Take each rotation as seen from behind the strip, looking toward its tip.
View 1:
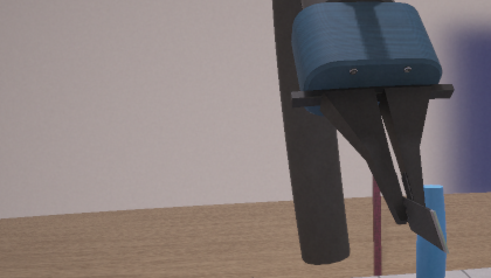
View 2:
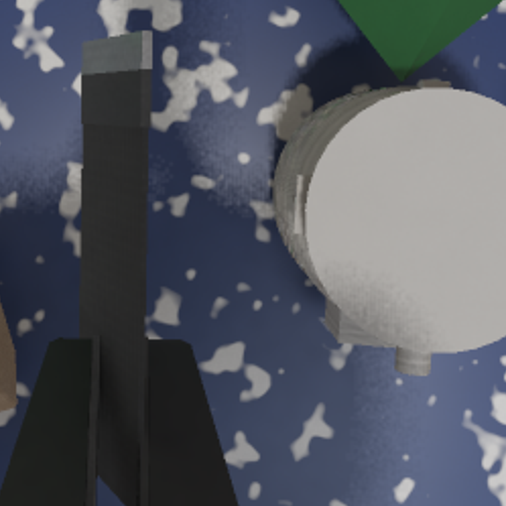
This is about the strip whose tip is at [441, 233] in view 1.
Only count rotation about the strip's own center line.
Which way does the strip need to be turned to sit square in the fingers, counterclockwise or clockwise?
counterclockwise

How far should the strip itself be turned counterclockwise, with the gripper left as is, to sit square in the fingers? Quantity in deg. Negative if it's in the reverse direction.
18
